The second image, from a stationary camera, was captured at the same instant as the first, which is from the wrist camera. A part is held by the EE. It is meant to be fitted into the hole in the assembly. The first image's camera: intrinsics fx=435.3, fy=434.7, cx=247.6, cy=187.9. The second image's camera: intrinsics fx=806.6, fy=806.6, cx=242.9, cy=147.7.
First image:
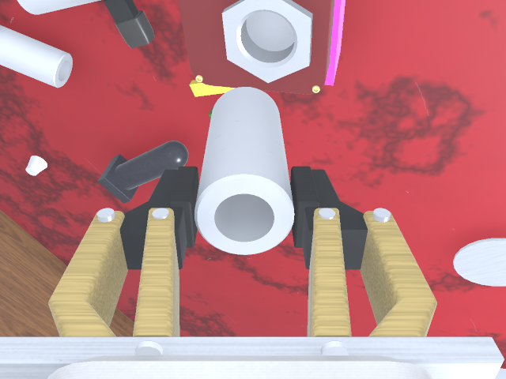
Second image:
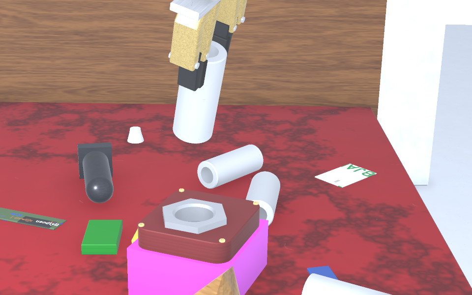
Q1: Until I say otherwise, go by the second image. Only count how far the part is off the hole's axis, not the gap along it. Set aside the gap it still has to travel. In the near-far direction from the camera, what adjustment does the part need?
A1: Move it farther from the camera.
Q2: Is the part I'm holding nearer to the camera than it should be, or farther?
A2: It's nearer than it should be.
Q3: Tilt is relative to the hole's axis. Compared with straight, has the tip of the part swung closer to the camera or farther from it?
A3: farther
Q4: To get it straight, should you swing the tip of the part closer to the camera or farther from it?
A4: closer
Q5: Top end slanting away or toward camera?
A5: toward
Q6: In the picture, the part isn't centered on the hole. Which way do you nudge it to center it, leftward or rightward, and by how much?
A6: Rightward, 1.2 mm
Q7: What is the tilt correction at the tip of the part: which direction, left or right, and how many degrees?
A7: Right, 7°
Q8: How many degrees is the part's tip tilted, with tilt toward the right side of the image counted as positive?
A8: -7°
